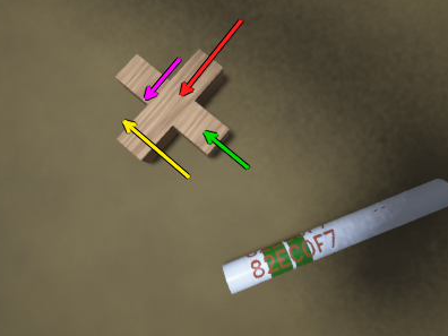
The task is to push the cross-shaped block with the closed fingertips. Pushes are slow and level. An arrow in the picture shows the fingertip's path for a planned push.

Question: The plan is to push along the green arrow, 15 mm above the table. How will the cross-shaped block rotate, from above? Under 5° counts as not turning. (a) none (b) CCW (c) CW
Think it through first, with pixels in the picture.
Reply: The push goes from [247, 167] to [206, 133].
In the picture, it goes mostly left.
The center of mass is at [174, 107].
The push's line passes through the center of mass.
Pushing left, through the center of mass, slides it with almost no turn.
Answer: a
